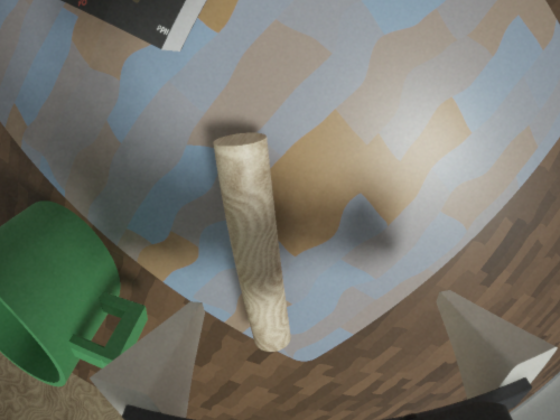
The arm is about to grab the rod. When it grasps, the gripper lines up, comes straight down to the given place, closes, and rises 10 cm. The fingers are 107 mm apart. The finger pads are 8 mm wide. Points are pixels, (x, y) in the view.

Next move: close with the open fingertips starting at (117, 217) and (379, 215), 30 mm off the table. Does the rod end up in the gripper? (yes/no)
no
